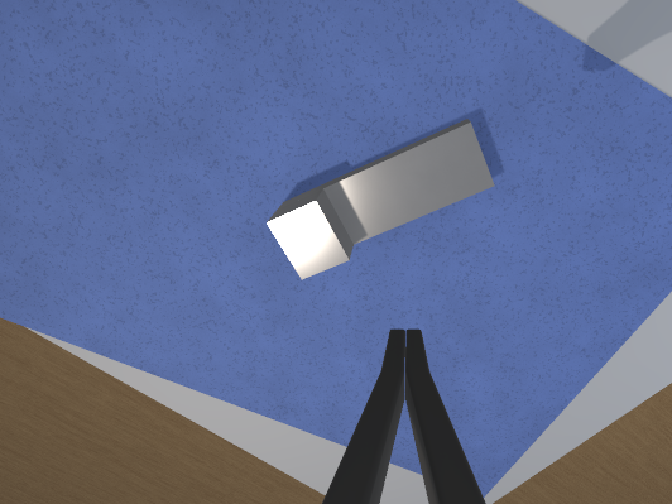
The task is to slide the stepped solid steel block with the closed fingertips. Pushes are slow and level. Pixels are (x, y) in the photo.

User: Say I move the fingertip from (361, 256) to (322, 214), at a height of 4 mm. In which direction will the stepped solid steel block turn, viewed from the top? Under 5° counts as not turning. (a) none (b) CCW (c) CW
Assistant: c
